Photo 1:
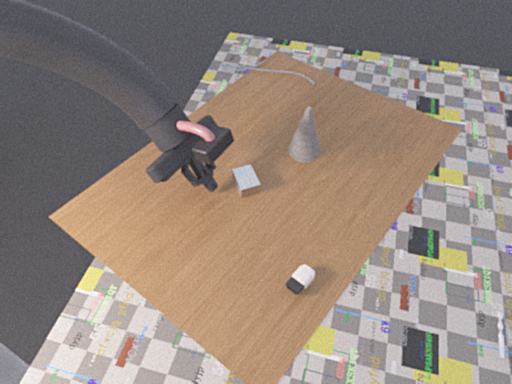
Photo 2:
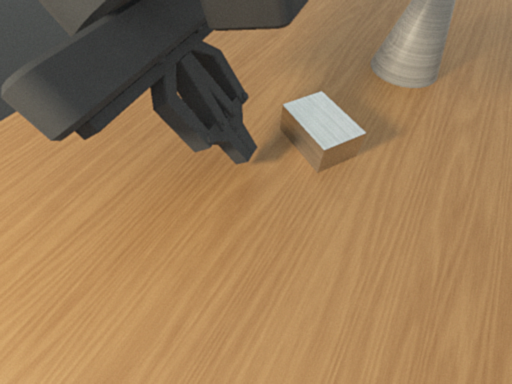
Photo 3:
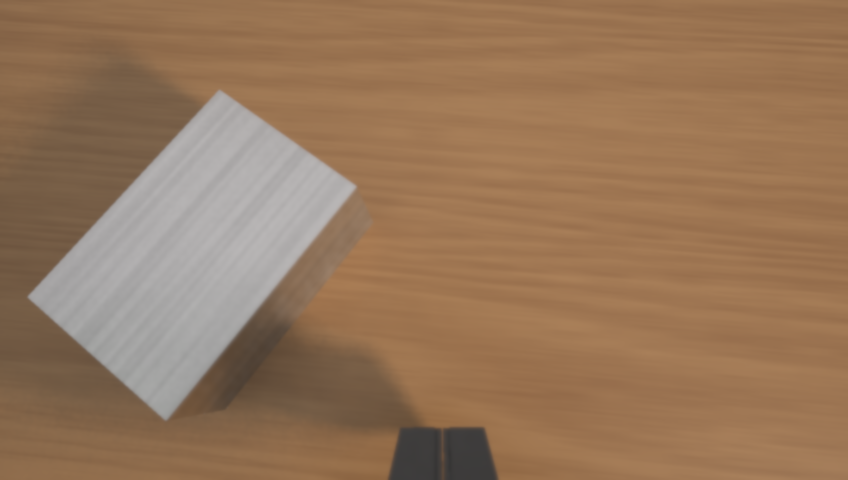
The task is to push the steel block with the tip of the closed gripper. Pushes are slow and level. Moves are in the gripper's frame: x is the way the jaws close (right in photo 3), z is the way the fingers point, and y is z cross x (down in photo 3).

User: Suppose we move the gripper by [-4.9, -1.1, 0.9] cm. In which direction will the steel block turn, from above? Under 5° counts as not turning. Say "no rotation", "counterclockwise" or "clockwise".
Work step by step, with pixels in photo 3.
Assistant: The push goes from [442, 451] to [177, 371].
In photo 3, it goes mostly left.
The center of mass is at [222, 255].
The push's line passes below the center of mass.
Pushing left, below the center of mass, turns it clockwise.
Answer: clockwise
